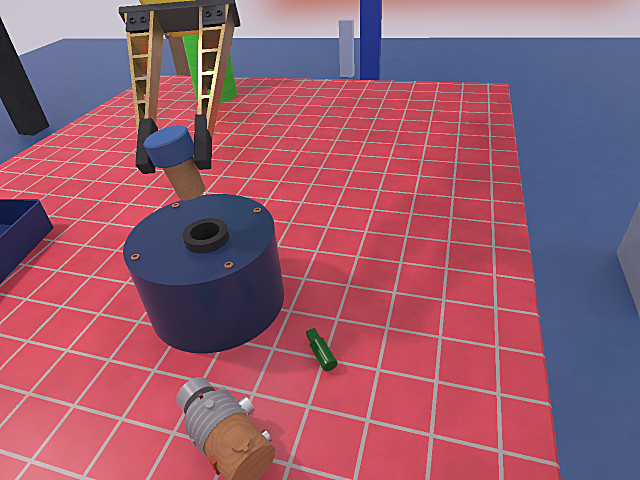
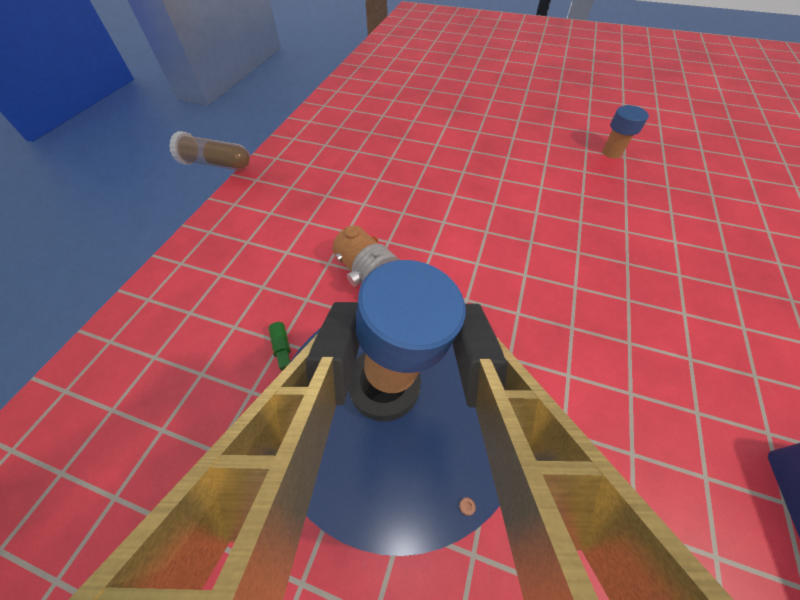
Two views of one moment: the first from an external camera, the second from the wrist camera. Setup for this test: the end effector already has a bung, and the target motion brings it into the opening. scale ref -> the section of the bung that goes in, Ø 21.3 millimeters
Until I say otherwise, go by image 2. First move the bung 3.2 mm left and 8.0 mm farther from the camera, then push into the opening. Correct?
No. Tilt the bung's back end 10° left, pivoting on its tip. Then make that move, and slide it straight in.
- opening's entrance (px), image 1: (204, 231)
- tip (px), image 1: (192, 192)
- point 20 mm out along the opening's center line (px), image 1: (198, 208)
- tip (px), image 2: (390, 367)
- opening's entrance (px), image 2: (384, 379)
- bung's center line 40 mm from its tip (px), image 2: (410, 308)
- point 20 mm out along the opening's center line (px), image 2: (381, 359)
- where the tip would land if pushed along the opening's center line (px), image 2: (392, 395)
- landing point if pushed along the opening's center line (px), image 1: (201, 225)
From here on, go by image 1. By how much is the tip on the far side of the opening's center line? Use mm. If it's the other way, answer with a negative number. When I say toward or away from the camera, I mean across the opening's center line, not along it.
8.4
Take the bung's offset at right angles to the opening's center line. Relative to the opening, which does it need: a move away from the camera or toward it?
toward
